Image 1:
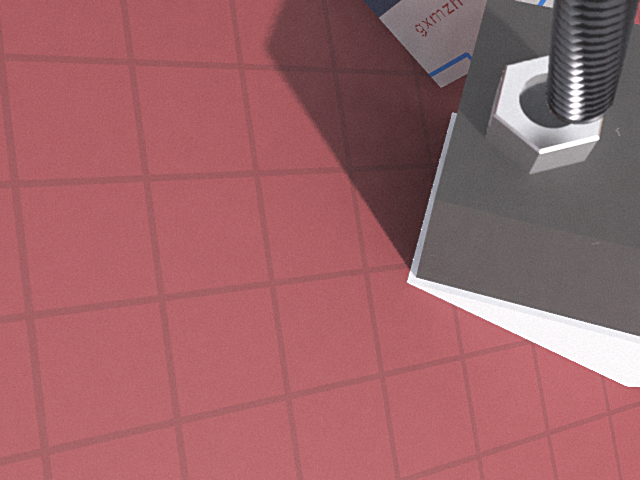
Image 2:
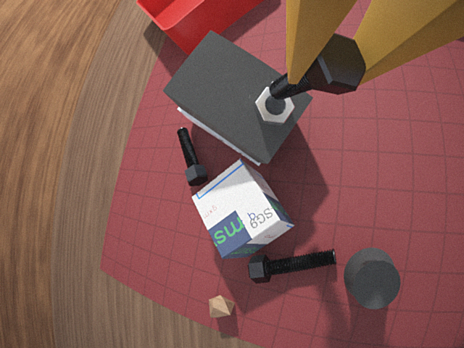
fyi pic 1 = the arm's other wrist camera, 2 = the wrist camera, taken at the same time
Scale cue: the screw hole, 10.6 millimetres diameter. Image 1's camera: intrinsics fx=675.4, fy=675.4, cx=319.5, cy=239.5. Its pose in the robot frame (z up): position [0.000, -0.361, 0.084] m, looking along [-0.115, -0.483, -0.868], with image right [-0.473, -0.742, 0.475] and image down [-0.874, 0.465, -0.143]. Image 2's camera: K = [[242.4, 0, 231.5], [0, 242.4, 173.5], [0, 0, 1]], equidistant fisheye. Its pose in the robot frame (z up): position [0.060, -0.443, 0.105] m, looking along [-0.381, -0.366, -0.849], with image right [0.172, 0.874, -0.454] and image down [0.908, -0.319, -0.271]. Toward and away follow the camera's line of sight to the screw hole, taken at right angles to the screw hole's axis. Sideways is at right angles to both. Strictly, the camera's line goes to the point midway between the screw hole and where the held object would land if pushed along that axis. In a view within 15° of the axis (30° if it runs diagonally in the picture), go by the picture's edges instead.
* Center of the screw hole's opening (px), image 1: x=551, y=100
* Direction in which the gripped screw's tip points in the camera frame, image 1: [0.25, 0.37, 0.90]
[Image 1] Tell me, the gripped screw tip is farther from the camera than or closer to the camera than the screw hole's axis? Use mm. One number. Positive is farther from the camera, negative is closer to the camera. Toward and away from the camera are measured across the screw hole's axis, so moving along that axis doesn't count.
-4
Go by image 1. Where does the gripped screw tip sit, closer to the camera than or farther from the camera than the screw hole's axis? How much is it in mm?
Closer, 4 mm
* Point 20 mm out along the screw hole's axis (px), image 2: x=284, y=94
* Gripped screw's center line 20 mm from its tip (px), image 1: x=594, y=9
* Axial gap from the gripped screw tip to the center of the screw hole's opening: 9 mm
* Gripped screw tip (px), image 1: x=579, y=98
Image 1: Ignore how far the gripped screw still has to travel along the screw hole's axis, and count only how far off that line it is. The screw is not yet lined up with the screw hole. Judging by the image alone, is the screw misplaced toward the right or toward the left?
Toward the right
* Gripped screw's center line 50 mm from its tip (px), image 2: x=341, y=61
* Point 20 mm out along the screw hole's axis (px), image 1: x=588, y=23
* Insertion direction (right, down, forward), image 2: [0.00, -0.06, 1.00]
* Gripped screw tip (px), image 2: x=278, y=90
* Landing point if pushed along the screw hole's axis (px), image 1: x=564, y=125
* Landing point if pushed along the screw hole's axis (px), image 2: x=275, y=94
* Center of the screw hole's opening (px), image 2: x=275, y=104
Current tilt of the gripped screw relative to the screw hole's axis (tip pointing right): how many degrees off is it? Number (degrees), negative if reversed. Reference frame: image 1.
11
